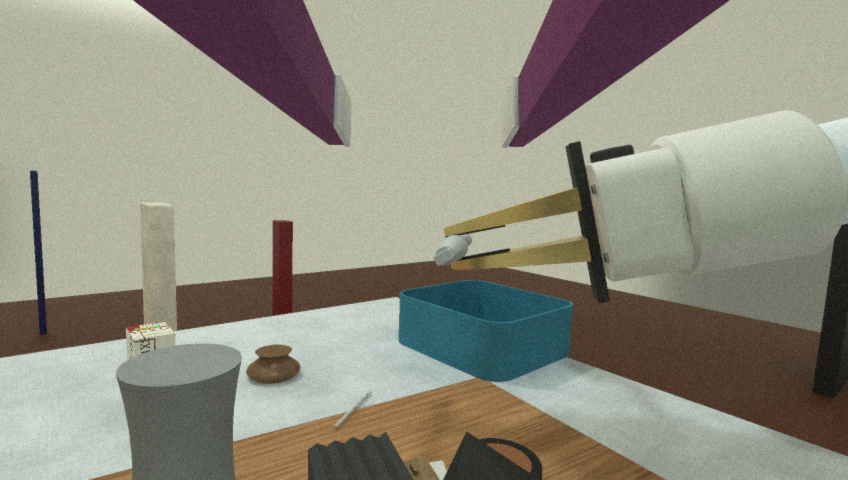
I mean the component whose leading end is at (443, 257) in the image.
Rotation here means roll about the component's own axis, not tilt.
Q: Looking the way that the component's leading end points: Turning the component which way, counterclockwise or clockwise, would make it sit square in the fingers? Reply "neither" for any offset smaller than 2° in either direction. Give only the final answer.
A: counterclockwise
